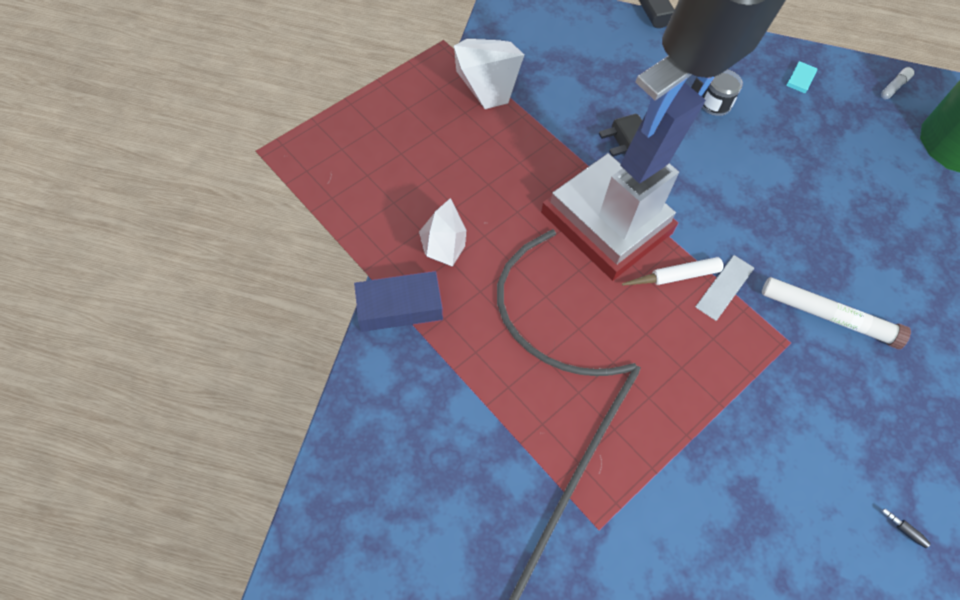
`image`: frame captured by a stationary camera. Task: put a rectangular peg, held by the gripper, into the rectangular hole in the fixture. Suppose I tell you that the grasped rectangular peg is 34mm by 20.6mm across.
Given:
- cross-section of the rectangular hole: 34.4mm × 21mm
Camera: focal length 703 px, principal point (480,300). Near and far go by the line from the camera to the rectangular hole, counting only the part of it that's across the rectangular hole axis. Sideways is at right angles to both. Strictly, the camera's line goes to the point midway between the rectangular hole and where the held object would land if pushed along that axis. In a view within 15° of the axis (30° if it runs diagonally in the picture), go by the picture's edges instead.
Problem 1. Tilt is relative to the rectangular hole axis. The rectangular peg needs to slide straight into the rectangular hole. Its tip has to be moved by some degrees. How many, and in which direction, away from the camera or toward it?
6 degrees, away from the camera.
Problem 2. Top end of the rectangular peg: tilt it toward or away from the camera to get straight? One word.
toward
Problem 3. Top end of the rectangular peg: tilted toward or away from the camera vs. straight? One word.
away
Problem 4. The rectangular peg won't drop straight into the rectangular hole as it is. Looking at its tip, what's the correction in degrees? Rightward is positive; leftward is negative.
+6°
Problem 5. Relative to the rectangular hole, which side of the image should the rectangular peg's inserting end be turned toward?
Right
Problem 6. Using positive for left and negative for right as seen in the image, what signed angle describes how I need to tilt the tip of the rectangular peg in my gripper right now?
-6°
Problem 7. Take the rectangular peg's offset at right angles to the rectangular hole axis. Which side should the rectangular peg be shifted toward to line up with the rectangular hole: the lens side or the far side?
the lens side
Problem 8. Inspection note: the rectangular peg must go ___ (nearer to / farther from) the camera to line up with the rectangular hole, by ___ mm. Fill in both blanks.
Nearer to, 1.6 mm
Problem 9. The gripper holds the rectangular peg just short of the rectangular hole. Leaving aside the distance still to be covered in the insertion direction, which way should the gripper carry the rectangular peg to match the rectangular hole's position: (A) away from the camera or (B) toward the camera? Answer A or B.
B
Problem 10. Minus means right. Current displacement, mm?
3.3 mm
